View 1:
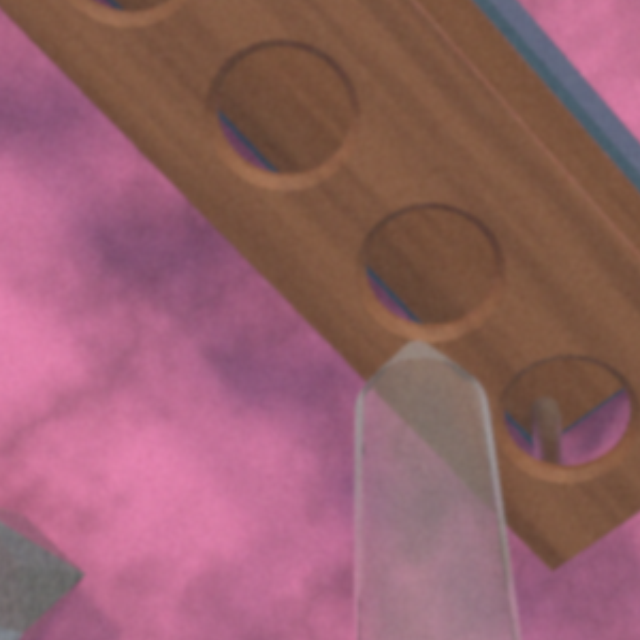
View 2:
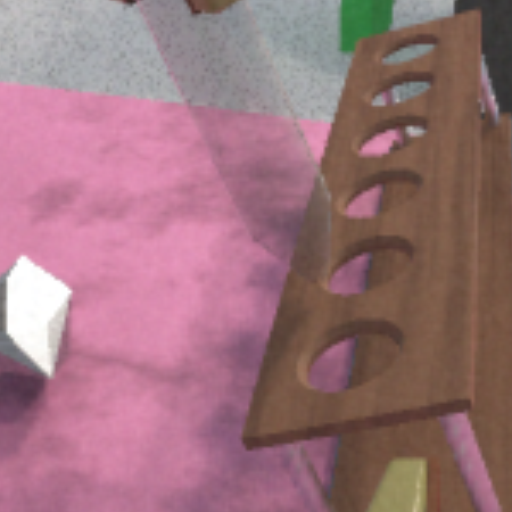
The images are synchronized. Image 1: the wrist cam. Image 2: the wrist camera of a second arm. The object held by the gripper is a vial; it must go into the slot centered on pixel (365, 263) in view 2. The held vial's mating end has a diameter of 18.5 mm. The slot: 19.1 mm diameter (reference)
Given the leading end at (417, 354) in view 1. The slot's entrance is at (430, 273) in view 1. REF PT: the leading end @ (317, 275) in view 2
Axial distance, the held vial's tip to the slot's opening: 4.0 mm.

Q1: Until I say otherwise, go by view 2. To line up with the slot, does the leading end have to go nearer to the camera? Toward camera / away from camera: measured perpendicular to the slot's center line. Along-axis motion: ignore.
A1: No

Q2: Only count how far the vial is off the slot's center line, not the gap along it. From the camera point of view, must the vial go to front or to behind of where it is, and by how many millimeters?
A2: To behind, 4 mm

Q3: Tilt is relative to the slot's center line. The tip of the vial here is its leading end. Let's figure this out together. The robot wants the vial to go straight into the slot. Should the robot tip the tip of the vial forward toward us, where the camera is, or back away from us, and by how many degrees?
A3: Forward toward us, 5 degrees.

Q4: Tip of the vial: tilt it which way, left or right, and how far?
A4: 2° to the left
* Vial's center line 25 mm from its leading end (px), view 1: (423, 449)
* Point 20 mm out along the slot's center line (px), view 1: (427, 331)
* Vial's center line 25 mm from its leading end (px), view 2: (274, 182)
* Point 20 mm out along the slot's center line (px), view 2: (336, 186)
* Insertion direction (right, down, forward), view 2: [0.27, 0.82, 0.50]
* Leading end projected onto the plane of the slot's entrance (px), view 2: (324, 290)
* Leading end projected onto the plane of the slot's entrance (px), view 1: (417, 342)

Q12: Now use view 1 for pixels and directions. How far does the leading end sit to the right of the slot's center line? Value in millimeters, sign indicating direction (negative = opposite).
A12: -1

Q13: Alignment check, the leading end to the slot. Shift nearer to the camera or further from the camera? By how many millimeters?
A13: Nearer, 11 mm

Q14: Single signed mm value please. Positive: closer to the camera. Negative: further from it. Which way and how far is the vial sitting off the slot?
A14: -11
